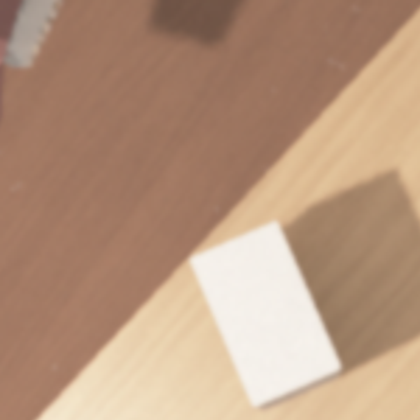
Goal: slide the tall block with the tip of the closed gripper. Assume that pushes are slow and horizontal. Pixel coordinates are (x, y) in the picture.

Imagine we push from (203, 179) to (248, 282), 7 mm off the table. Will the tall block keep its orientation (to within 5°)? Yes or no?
Yes
